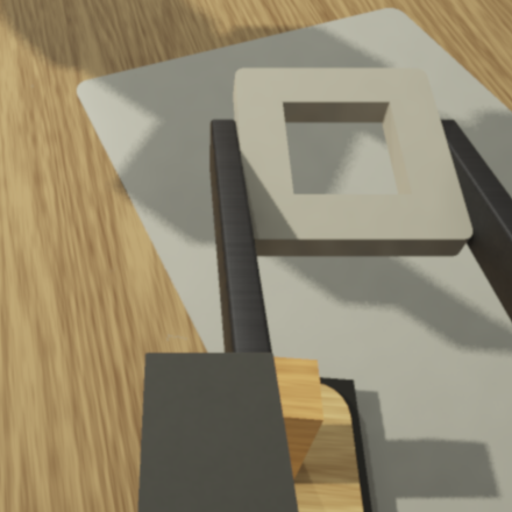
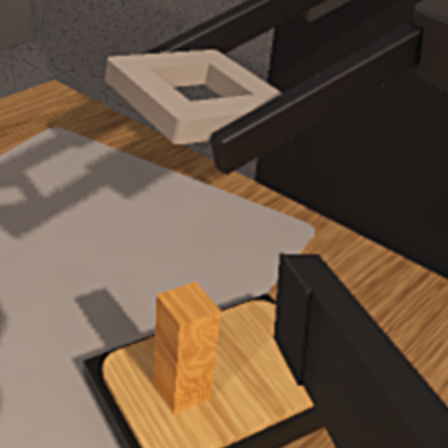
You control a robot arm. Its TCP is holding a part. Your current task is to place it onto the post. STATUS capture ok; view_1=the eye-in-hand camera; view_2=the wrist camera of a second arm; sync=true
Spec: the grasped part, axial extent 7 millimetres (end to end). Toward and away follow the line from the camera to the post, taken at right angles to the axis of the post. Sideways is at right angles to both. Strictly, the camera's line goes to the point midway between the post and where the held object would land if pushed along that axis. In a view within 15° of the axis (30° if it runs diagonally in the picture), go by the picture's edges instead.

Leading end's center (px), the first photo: (337, 165)
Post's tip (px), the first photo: (290, 386)
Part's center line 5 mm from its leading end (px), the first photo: (342, 151)
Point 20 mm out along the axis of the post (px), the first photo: (303, 351)
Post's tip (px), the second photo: (188, 302)
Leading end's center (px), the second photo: (195, 103)
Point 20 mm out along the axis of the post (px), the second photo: (191, 260)
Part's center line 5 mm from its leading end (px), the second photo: (199, 87)
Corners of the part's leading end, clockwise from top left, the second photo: (102, 79), (210, 69), (294, 128), (175, 146)
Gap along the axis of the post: 85.5 mm
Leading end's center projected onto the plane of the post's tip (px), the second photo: (181, 316)
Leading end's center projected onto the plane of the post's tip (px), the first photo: (270, 364)
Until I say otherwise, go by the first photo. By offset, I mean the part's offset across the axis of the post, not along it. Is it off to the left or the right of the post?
left
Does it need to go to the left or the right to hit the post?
right
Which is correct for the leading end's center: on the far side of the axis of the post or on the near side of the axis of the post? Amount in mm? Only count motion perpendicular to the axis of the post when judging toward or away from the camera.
Far side, 3.7 mm
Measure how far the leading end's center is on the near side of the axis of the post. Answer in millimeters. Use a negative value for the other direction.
-3.7
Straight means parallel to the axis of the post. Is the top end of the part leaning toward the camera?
Yes
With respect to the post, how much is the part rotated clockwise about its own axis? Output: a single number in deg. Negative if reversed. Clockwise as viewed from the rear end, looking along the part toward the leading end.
-2.9
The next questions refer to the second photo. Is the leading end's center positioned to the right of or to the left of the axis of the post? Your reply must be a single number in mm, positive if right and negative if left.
-2.2
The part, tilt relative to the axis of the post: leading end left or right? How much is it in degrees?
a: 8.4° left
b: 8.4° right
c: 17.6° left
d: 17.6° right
a
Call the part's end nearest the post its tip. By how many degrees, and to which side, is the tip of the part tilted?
8.4° to the left
